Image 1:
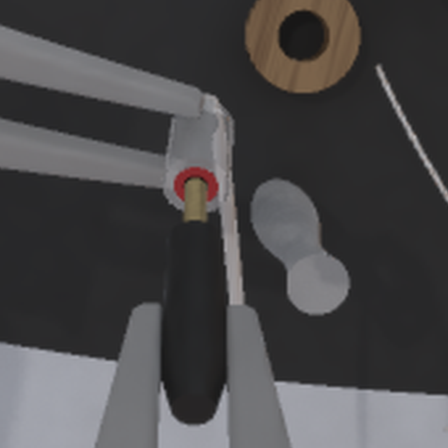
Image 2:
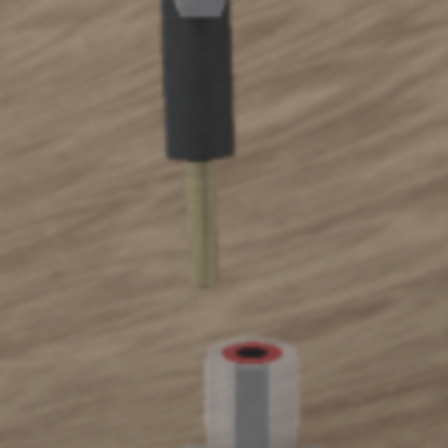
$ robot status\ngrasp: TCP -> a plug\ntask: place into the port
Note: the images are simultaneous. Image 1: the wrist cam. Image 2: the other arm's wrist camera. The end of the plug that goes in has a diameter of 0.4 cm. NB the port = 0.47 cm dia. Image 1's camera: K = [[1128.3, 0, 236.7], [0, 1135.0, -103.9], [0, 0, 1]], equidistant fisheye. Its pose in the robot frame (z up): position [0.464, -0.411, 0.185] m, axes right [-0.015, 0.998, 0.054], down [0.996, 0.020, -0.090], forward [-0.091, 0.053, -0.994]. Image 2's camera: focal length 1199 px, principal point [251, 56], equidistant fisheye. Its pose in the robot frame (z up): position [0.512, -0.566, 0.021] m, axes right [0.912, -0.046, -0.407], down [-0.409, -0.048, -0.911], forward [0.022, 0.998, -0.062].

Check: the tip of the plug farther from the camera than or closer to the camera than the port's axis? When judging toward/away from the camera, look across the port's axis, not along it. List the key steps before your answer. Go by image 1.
Image 1: tip at [195, 186], port at [195, 186]
Image 2: tip at [205, 286], port at [252, 353]
Let g be the gap along the axis, d the offset away from image 1's camera, and s the offset to the right in image 1
s ≈ 0.0 mm
In image 1 it looks 0.0 mm out along the axis: 0.55 g + 0.84 d = 0.0
In image 2 it looks 9.1 mm out along the axis: 0.93 g - 0.01 d + 0.36 s = 9.1
Solving: g = 9.7 mm, d = -6.4 mm
Answer: closer

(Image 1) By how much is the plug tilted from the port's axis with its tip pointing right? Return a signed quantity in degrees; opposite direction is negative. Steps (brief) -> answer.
Tip at [195, 186]
50 mm back along its center line: [193, 371]
If it were straight, that would be at [175, 377]
The difference has a component of 18.0 px right
At about 7.14 px/mm, that's 18.0 / 7.14 = 2.5 mm
Its back end leans asin(2.5 / 50) = 3° that way, so its tip points left
Answer: -3

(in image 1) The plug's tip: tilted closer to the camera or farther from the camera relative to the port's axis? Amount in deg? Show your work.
If it were straight, the plug would be seen about 33° from end-on
It's seen about 32° from end-on
Its back end leans 33 - 32 = 1° closer to the camera, so its tip points farther from the camera
Answer: 1° farther

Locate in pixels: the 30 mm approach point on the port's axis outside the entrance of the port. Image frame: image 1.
[185, 284]

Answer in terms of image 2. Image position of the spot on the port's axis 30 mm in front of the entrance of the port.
[252, 140]

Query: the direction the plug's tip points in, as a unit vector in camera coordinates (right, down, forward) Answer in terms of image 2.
[0.03, 1.00, 0.07]

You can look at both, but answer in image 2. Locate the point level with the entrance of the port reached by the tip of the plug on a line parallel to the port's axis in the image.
[205, 352]

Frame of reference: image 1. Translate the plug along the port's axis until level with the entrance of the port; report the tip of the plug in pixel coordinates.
[198, 157]
